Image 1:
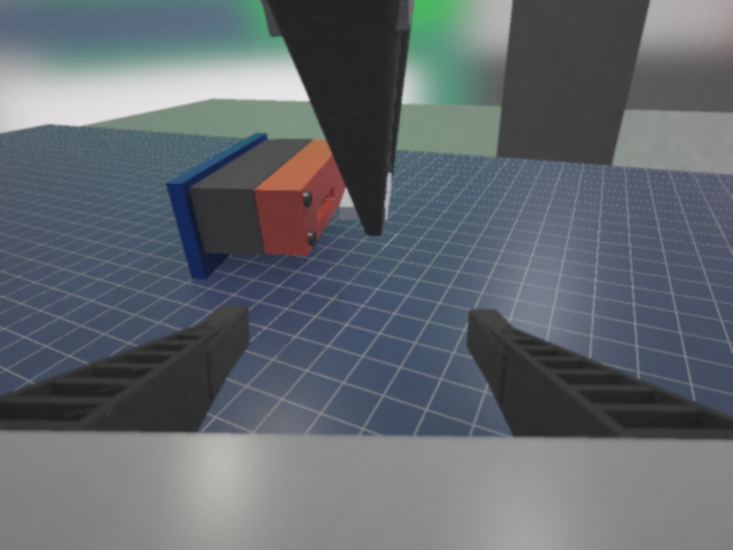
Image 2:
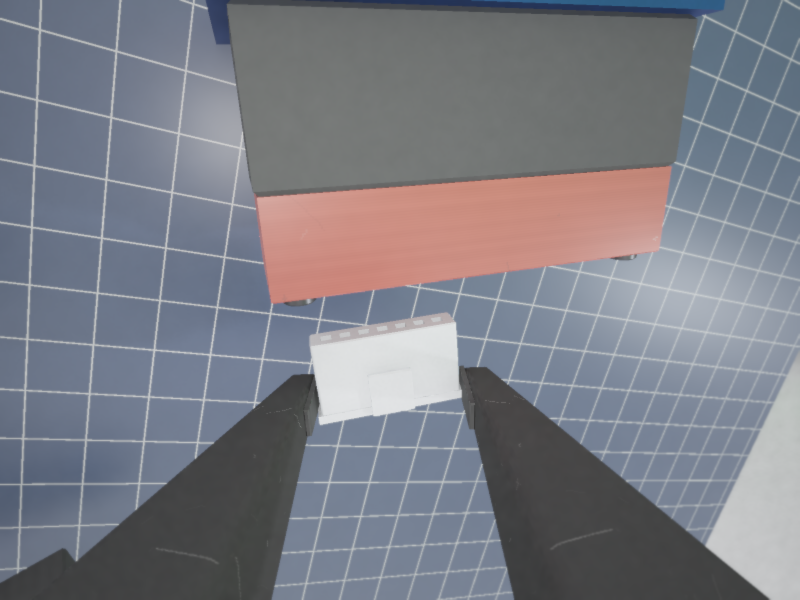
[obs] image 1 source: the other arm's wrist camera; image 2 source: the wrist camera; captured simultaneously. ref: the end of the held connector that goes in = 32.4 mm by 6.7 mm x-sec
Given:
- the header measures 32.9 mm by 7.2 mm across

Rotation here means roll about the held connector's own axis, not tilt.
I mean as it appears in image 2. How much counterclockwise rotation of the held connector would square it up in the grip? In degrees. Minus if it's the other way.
-10
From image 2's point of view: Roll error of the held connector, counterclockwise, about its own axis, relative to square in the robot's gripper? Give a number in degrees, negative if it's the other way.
10
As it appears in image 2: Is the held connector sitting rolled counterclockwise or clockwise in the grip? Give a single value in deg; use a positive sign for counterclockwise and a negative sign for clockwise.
10
